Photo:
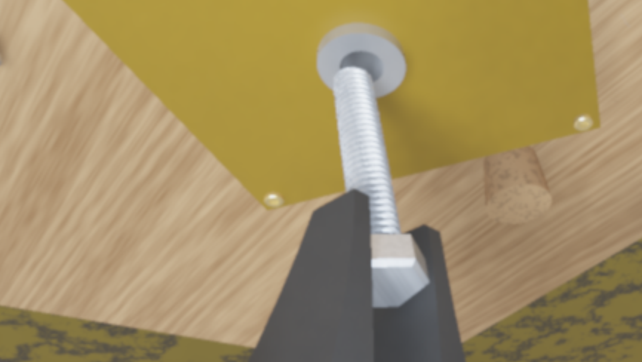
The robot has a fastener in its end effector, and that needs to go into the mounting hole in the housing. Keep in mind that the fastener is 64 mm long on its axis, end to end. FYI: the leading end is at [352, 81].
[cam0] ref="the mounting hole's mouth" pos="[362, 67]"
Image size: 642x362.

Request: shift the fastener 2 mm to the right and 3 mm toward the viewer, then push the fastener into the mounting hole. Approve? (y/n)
No. Tilt the fastener's rear end 4.8° to the left and 5.3° away from the viewer, pivoting on its leading end. Then make that move, and slide it straight in.

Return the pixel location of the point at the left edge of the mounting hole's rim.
[339, 67]

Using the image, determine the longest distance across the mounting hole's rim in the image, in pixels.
45 px

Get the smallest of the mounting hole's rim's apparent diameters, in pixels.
33 px

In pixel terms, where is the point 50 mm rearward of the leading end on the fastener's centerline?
[376, 232]

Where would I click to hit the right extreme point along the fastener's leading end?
[371, 81]

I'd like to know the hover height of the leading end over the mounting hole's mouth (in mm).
2 mm

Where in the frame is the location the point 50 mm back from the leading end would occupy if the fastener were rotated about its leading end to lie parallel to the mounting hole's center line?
[356, 247]

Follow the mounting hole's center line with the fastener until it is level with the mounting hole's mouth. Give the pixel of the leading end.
[352, 76]

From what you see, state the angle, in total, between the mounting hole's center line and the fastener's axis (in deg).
7.2°
